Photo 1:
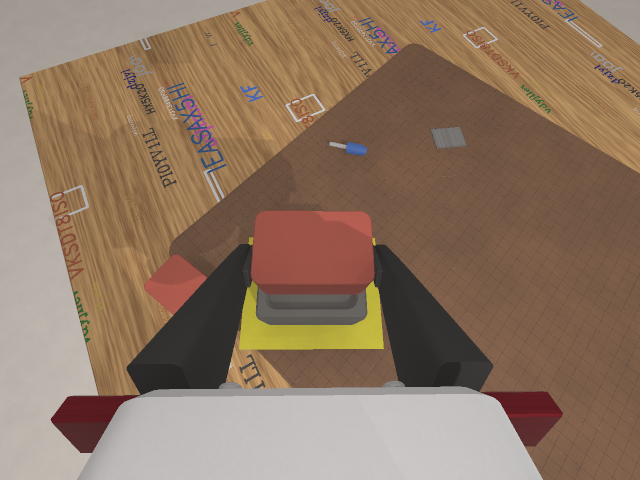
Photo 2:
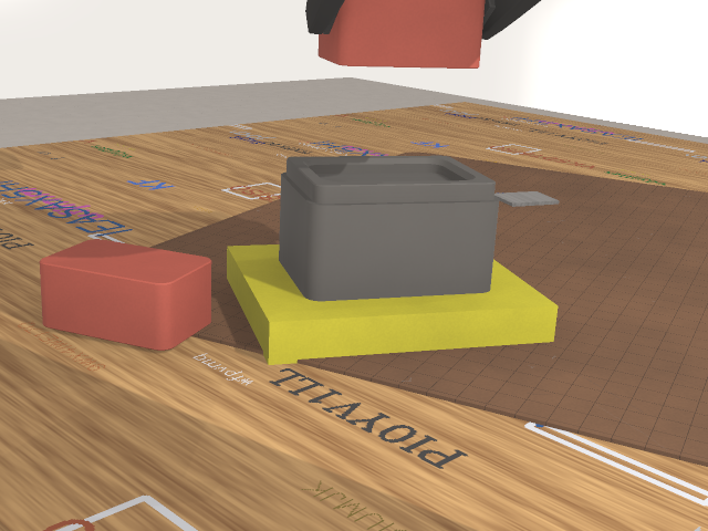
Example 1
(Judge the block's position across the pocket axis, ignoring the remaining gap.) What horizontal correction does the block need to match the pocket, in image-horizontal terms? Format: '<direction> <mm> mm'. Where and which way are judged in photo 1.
left 0.8 mm
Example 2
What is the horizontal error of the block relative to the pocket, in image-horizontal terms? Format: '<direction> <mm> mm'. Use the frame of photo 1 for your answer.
right 0.8 mm
